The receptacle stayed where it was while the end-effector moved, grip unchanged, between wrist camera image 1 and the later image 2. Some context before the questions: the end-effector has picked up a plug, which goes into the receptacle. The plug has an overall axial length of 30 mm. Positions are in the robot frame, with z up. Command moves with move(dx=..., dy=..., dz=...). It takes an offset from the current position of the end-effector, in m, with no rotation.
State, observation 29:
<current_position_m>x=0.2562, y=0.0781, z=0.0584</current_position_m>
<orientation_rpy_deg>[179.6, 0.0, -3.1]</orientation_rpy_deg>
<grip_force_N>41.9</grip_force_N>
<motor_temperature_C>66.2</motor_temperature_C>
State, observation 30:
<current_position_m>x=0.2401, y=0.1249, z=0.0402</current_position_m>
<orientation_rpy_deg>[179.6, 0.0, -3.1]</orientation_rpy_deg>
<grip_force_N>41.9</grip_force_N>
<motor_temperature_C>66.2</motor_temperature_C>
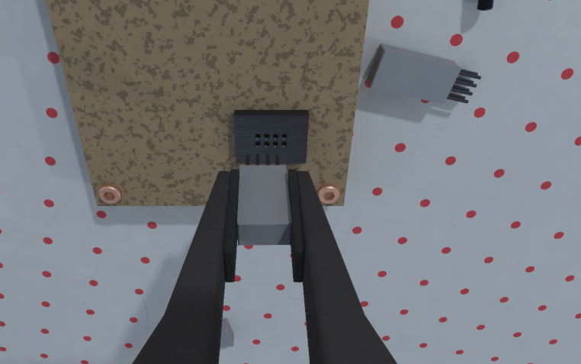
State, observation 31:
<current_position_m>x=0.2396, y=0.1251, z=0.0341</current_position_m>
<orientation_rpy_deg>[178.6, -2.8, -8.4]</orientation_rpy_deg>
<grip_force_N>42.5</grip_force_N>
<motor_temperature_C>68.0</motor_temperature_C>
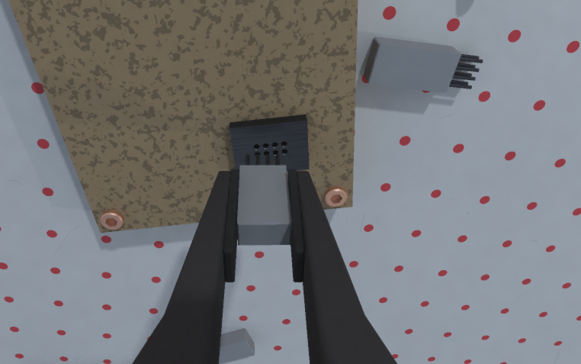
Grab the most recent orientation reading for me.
[178.6, -2.8, -8.4]
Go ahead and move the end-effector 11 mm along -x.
move(dx=-0.0110, dy=0.0000, dz=0.0000)
